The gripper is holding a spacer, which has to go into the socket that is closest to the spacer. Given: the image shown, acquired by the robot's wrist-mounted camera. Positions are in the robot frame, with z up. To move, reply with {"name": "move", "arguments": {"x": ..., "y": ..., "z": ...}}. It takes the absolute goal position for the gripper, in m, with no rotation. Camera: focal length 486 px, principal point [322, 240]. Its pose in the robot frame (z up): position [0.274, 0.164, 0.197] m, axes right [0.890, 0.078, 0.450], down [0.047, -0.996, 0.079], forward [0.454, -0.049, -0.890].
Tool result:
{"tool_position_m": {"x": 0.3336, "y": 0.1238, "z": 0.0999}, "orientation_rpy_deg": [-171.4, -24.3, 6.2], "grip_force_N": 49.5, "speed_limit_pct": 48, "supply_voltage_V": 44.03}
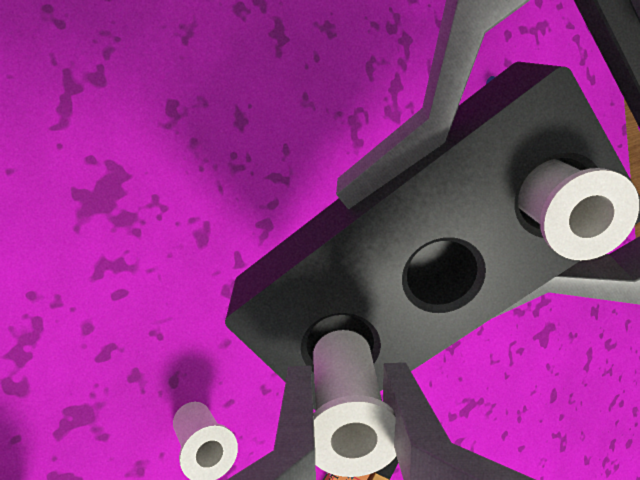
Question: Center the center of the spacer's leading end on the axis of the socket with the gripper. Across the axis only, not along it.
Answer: {"name": "move", "arguments": {"x": 0.3335, "y": 0.1240, "z": 0.0999}}
